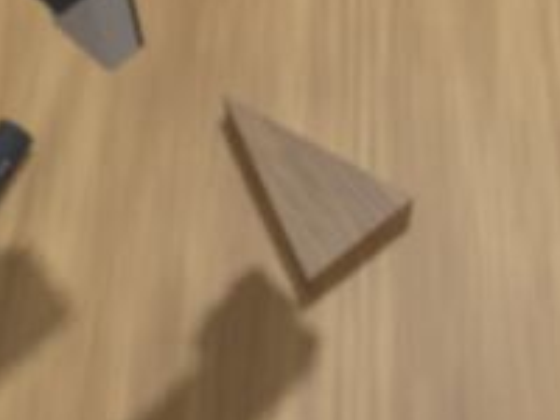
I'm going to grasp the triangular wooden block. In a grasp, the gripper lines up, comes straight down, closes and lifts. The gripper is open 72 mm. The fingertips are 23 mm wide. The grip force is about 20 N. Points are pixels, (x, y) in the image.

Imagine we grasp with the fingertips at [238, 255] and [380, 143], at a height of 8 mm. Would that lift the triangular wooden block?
Yes
